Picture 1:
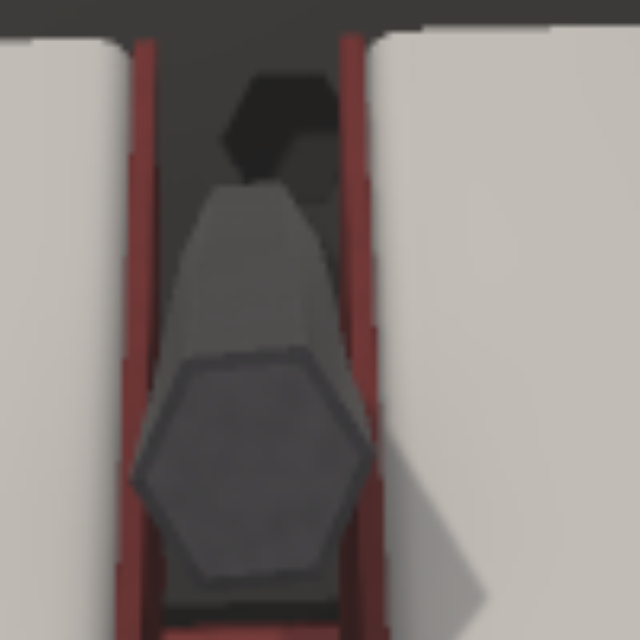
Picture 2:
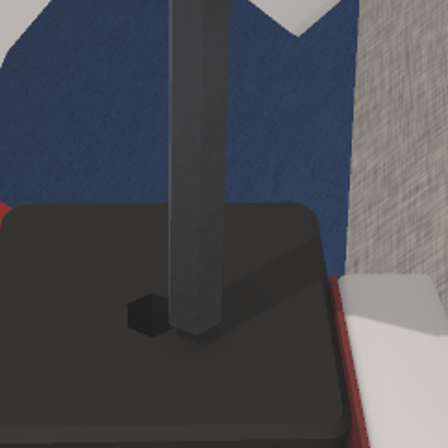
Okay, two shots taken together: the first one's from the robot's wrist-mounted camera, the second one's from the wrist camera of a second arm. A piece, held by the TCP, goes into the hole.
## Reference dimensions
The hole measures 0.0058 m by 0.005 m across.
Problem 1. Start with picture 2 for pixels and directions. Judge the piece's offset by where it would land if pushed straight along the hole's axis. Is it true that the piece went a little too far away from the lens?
No
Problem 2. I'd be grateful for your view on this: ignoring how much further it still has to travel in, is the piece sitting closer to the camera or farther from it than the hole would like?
closer
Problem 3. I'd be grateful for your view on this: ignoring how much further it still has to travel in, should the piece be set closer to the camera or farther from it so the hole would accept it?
farther
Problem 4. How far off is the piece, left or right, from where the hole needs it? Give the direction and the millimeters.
4.0 mm right
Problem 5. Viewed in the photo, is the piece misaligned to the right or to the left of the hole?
Right
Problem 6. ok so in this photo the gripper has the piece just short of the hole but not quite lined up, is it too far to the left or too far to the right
too far to the right
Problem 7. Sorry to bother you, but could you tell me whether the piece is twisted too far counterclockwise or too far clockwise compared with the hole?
Counterclockwise
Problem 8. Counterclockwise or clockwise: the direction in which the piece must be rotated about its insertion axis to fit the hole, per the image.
clockwise
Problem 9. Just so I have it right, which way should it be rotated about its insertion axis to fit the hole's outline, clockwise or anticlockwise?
Clockwise
